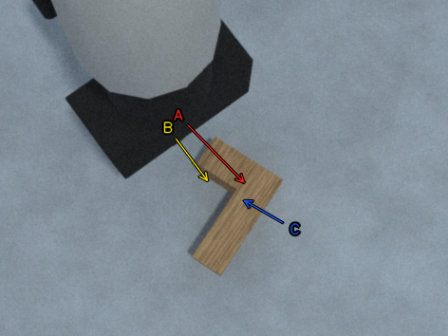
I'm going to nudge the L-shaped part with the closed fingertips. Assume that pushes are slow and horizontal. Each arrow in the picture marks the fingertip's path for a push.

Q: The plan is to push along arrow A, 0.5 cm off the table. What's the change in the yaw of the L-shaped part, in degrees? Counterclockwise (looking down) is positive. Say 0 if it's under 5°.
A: -23
